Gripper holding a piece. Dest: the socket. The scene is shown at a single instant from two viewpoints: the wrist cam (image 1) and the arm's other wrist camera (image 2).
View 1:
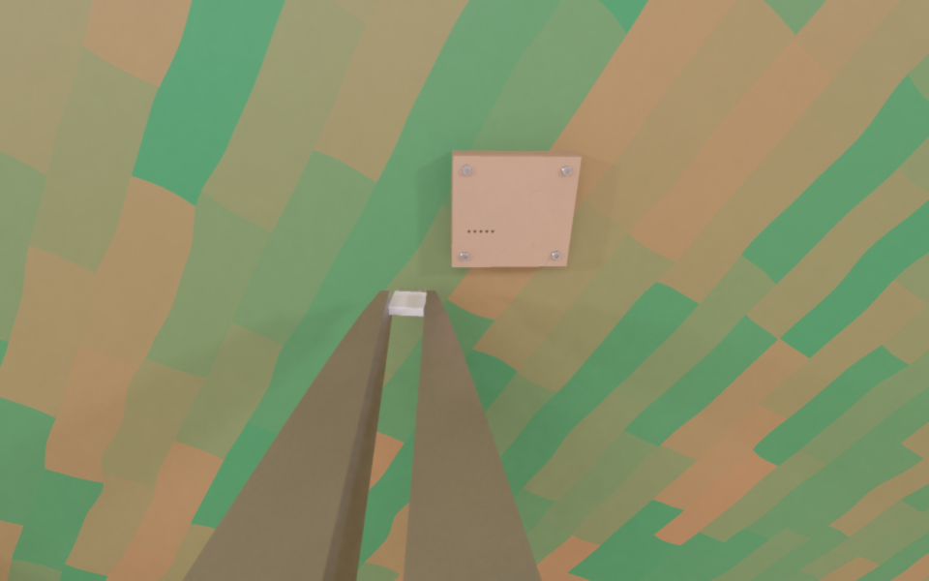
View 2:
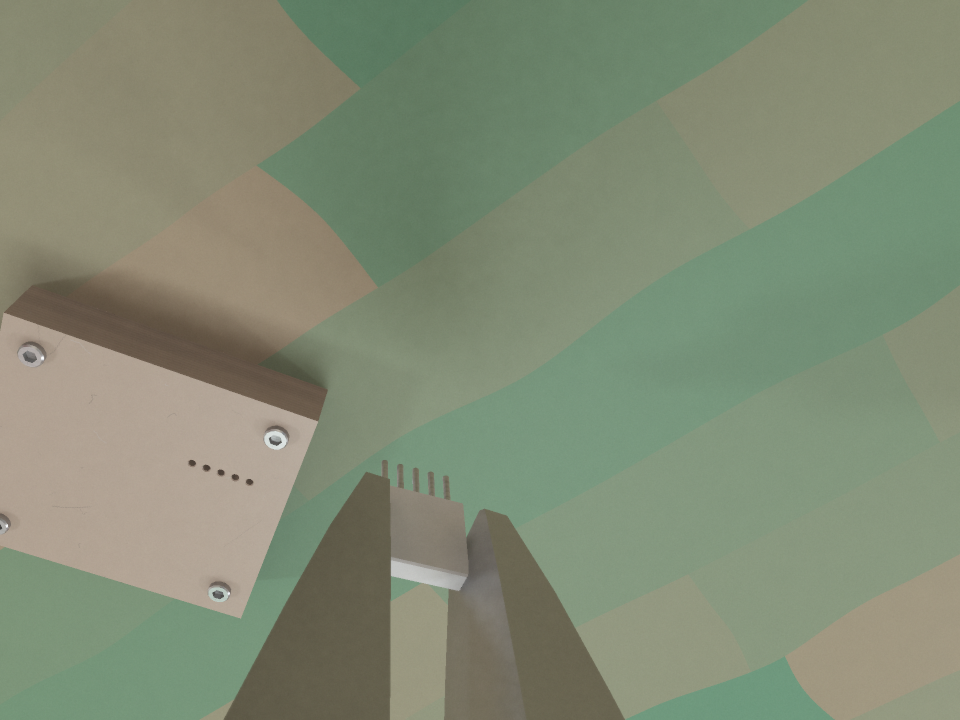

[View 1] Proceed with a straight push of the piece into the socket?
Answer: No. Swing the piece's back end 7° right and 4° farther from the camera, pivoting on its leading end. Move the piece 30.5 mm right and 18.5 mm closer to the camera. Then push it straight in.
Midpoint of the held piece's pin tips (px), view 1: (414, 288)
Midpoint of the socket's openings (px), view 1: (480, 231)
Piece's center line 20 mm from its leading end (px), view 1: (406, 310)
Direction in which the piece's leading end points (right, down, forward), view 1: [0.05, -0.42, 0.91]
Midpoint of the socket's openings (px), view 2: (220, 473)
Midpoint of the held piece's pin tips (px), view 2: (415, 470)
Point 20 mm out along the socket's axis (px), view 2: (186, 550)
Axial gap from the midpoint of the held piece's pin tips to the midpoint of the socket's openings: 10.6 mm
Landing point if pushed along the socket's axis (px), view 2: (420, 432)
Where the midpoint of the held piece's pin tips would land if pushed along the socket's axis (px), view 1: (414, 277)
